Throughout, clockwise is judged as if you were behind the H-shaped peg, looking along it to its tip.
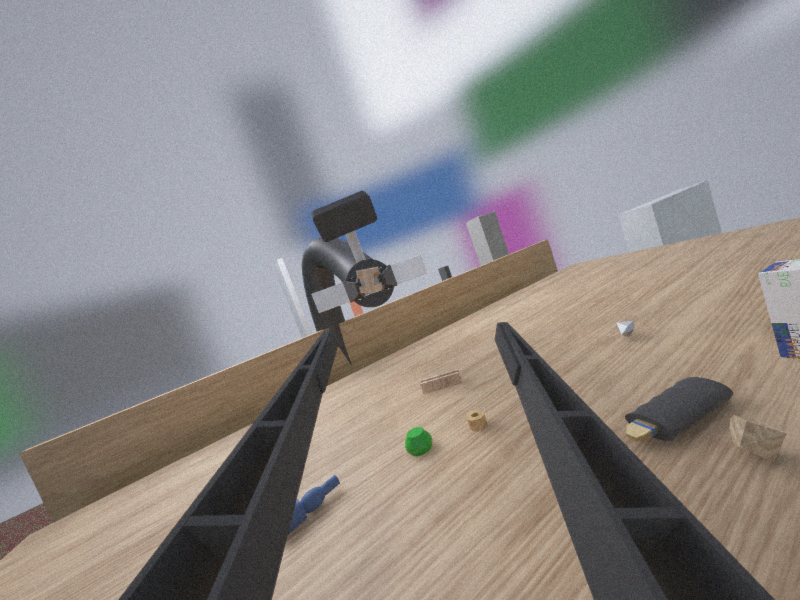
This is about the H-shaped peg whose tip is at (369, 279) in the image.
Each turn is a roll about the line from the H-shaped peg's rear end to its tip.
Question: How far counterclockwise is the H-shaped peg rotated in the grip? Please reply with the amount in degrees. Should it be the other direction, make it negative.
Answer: 9
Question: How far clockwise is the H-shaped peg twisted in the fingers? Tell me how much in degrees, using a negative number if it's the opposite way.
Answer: -9
